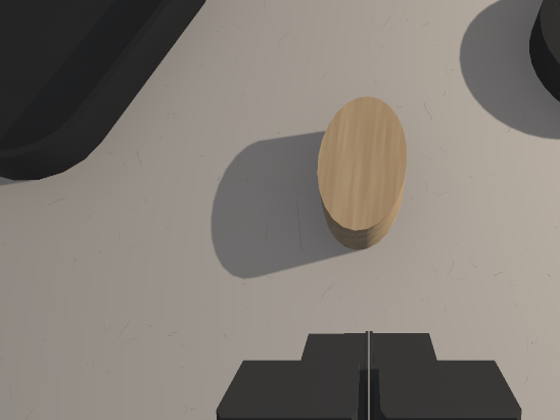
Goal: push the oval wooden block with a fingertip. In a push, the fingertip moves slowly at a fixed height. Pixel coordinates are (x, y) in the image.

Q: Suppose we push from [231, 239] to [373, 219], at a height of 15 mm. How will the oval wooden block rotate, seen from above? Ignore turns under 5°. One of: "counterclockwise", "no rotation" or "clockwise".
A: counterclockwise
